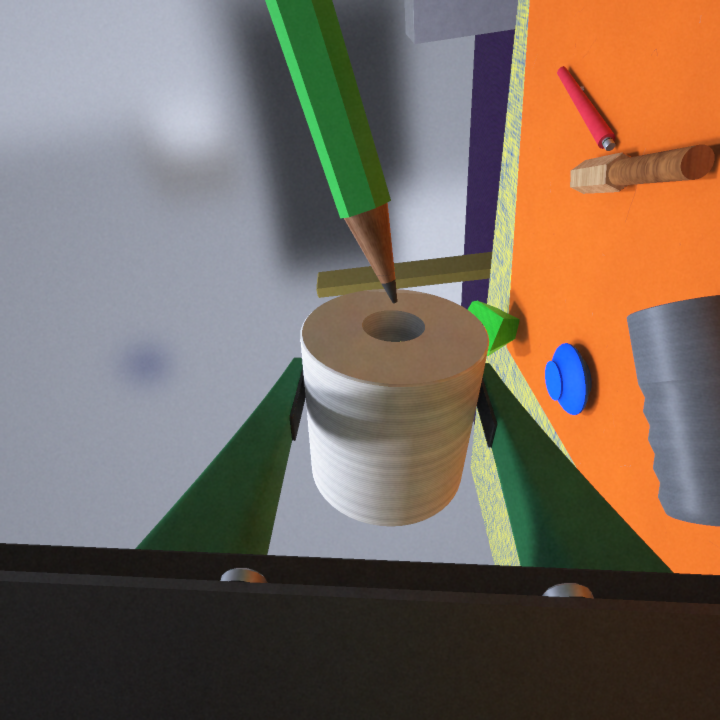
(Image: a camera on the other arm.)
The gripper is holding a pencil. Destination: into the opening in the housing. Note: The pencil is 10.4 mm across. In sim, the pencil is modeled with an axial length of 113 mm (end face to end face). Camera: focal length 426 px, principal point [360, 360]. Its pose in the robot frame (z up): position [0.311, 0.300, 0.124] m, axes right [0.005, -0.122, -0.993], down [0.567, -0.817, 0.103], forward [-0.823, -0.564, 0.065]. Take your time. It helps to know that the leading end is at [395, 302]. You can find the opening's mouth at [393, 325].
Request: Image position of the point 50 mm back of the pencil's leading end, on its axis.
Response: [306, 24]
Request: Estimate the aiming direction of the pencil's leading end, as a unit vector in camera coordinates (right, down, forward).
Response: [0.32, 0.86, 0.38]
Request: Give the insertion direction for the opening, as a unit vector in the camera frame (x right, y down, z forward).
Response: [0.00, 0.82, 0.57]
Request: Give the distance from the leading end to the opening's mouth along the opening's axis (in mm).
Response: 3.6 mm
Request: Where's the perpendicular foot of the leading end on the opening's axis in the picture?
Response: [394, 309]
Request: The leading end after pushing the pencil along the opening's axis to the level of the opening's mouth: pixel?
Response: [394, 317]
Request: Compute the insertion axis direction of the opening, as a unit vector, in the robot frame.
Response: [0.00, -0.99, 0.13]
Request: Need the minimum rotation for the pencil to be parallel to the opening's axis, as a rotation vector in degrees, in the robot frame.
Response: [-19, -1, -10]
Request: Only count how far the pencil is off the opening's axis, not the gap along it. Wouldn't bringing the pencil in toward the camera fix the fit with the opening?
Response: Yes
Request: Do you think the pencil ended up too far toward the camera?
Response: No
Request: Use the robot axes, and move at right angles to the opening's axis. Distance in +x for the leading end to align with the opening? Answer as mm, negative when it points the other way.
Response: 3.3
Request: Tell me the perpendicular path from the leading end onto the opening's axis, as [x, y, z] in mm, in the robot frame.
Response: [3.3, 0.1, 0.4]
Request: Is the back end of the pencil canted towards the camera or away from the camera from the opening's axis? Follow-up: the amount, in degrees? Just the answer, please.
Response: Away, 9°
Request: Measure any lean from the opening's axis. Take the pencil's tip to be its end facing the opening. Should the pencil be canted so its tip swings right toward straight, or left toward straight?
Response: Left
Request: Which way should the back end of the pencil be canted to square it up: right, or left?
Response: It should be canted right.
